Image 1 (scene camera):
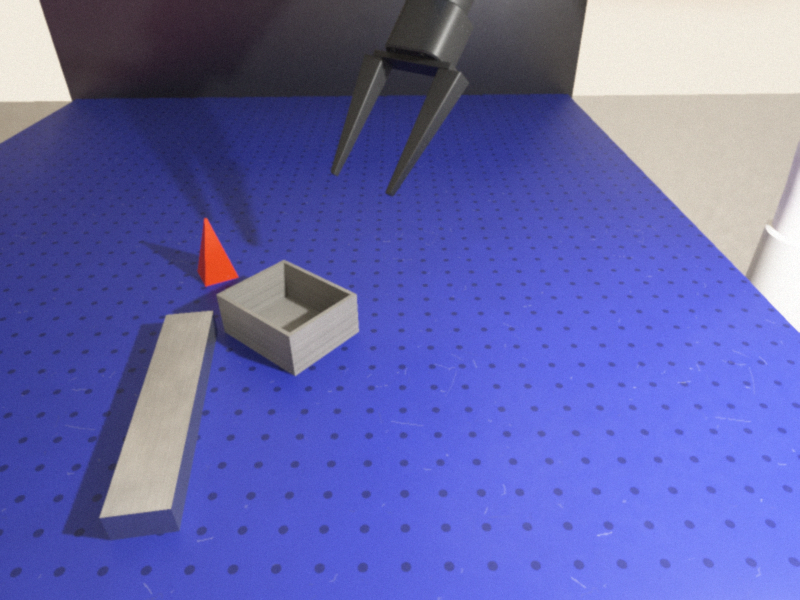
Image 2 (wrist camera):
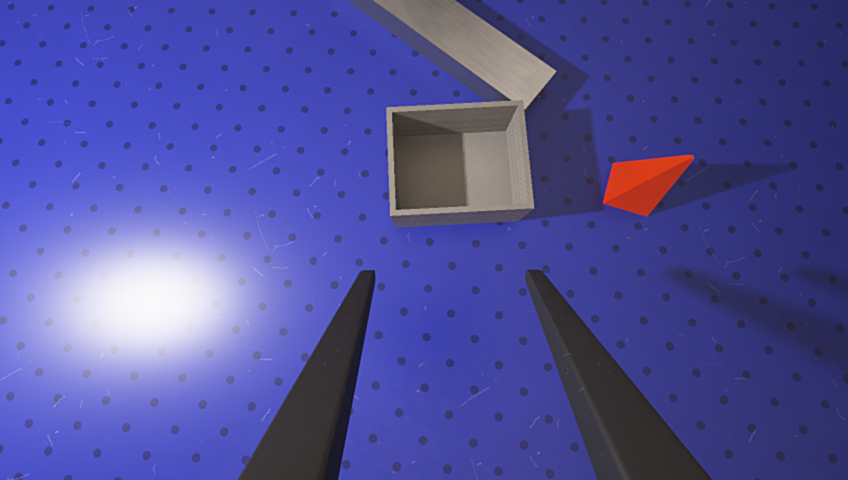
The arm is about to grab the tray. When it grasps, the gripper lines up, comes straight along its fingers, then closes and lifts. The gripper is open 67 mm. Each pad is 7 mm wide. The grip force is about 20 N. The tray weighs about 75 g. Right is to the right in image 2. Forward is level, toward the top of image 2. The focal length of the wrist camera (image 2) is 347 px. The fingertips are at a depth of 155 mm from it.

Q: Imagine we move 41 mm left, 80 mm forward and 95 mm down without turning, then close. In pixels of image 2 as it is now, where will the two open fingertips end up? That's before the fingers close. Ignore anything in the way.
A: (341, 175) and (430, 175)

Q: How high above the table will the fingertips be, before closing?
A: 33 mm

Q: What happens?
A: It's held firmly, and lifts cleanly.
